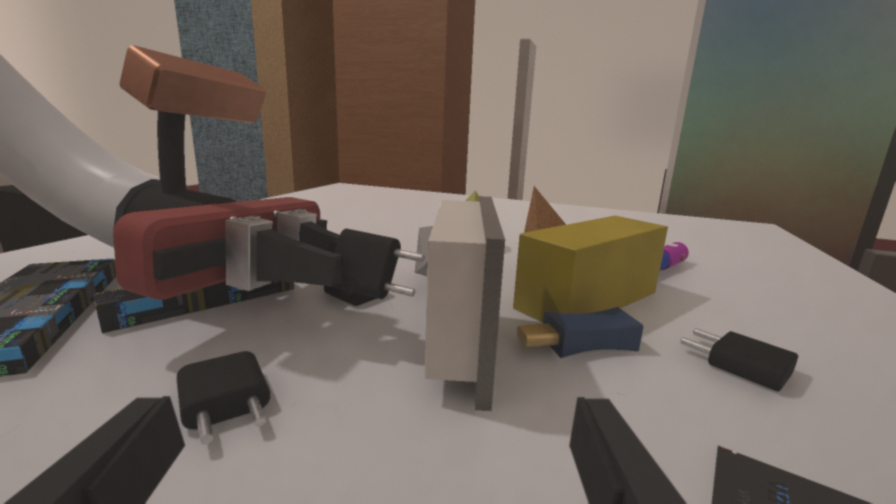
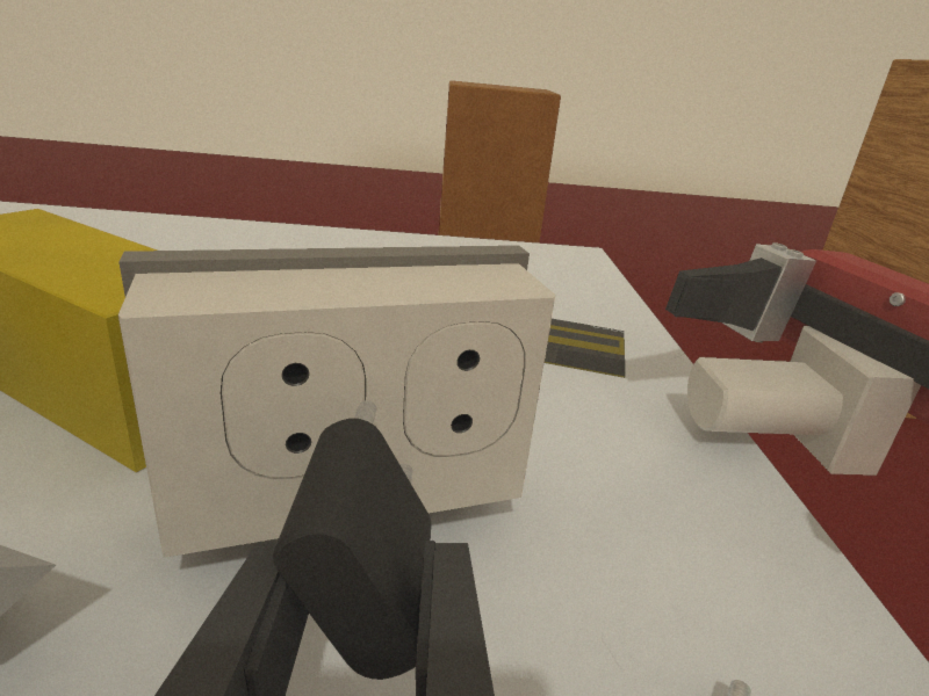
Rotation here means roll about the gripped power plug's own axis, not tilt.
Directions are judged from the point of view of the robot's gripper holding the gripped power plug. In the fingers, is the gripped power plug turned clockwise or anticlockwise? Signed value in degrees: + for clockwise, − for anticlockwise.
-25
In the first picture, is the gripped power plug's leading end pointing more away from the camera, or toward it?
Toward
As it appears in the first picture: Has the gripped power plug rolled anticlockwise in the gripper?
No
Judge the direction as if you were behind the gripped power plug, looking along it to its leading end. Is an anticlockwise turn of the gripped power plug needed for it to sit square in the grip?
No
